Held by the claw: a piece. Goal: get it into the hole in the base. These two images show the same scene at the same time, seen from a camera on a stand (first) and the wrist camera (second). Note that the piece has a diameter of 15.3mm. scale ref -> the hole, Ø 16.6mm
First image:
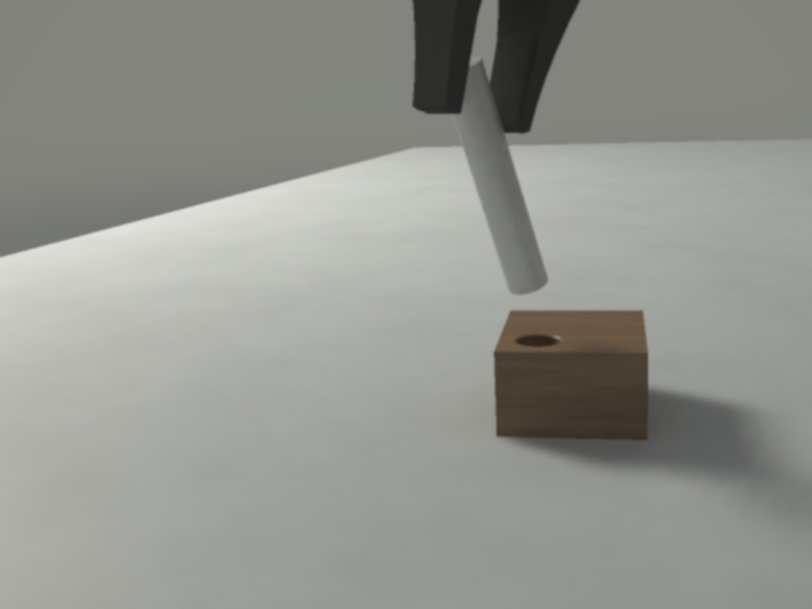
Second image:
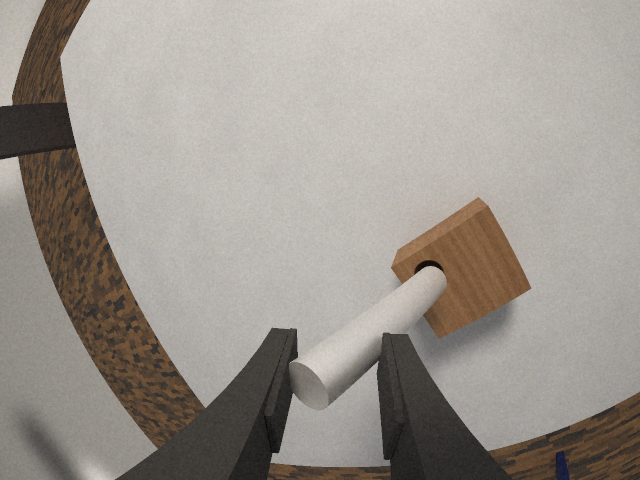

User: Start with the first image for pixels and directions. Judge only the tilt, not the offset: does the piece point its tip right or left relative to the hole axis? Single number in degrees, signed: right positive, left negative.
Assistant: 14
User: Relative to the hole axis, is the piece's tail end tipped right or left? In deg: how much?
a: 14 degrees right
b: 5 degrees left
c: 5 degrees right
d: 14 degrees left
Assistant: d
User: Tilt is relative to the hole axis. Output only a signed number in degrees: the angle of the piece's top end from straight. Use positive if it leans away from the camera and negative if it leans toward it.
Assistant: -14
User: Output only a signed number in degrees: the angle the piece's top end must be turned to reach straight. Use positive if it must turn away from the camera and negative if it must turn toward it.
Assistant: 14
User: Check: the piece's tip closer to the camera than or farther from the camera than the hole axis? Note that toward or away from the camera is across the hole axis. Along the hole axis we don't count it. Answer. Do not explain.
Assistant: farther
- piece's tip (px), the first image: [528, 284]
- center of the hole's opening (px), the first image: [538, 340]
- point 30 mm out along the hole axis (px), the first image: [536, 261]
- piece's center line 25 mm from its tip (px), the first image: [510, 225]
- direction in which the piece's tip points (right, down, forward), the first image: [0.32, 0.85, 0.42]
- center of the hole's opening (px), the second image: [428, 275]
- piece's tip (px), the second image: [431, 281]
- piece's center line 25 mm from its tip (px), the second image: [410, 301]
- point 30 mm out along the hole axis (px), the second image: [427, 300]
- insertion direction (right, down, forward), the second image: [0.36, -0.27, 0.89]
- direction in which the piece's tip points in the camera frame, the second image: [0.66, -0.21, 0.72]
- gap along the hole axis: 20.6 mm
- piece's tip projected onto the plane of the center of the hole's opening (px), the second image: [432, 266]
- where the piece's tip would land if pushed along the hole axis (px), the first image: [529, 337]
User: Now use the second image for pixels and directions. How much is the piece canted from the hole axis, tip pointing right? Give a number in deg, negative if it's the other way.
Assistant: 20
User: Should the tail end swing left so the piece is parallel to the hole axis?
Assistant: no
